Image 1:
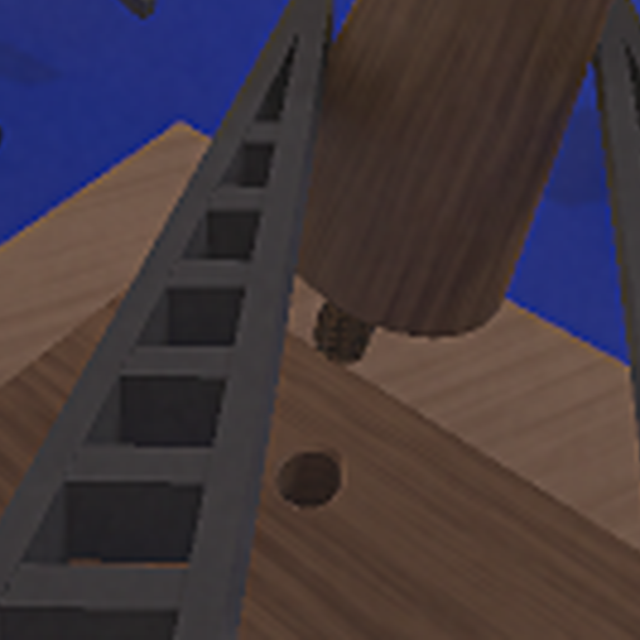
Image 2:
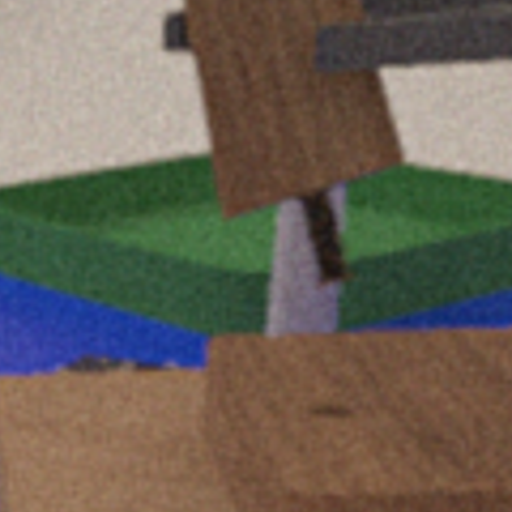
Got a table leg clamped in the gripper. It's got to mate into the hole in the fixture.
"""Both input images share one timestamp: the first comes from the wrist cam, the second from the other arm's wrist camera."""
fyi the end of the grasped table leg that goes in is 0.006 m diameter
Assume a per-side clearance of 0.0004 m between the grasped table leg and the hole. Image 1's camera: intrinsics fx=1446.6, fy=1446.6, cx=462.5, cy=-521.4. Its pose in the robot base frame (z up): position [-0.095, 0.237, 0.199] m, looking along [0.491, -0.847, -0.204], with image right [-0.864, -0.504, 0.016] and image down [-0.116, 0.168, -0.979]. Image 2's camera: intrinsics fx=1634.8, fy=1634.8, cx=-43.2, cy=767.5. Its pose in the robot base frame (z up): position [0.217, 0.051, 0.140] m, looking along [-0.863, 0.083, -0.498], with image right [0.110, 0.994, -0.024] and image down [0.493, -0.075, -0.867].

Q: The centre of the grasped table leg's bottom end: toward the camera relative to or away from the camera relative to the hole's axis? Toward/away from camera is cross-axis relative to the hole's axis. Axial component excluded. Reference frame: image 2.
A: away
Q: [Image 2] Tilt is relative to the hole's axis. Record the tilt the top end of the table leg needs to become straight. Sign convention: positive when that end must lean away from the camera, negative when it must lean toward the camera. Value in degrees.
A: -11°
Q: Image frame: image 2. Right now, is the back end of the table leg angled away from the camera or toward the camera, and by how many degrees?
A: Away from the camera, 11 degrees
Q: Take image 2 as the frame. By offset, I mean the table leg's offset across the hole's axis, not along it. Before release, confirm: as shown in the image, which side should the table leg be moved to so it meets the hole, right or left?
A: Right
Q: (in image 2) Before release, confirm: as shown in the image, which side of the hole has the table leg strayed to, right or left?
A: Left
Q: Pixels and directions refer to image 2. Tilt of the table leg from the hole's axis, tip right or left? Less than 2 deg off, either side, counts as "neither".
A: right
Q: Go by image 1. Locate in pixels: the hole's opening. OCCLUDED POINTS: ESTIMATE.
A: (309, 474)
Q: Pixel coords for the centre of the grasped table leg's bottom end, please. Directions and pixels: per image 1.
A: (337, 343)
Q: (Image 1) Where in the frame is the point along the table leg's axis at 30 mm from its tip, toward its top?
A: (446, 90)
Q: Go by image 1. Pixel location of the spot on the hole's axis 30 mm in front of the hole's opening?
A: (307, 229)
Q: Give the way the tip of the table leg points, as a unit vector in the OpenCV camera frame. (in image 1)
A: [-0.38, 0.92, 0.12]
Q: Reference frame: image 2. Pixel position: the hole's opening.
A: (332, 409)
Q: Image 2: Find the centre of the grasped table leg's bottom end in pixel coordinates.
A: (335, 282)
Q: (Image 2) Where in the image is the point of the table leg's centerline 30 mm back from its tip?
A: (285, 73)
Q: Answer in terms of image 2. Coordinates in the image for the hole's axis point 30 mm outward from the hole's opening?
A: (351, 202)
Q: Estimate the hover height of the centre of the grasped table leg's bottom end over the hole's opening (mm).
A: 18.0 mm
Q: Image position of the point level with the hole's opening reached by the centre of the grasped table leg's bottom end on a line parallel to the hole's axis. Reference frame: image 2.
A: (324, 401)
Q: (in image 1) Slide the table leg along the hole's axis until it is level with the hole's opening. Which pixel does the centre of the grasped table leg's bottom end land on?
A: (337, 489)
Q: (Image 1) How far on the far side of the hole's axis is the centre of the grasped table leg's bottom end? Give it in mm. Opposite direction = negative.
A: -2.0
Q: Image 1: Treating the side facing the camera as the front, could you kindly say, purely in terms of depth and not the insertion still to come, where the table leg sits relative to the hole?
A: In front of it
